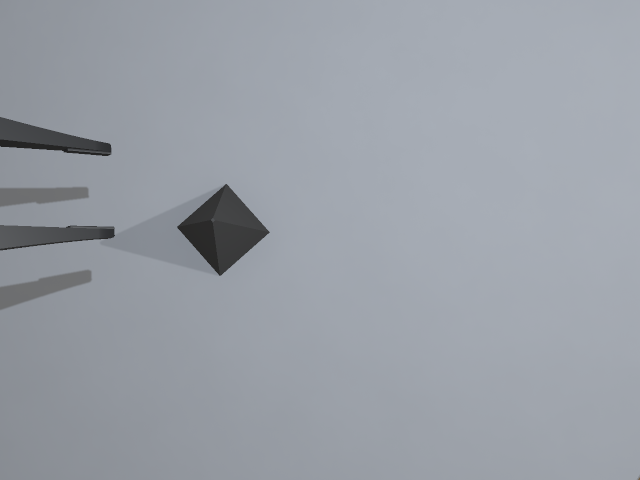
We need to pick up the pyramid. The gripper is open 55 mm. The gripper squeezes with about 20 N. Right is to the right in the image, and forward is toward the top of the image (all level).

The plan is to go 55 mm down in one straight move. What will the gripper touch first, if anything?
Nothing
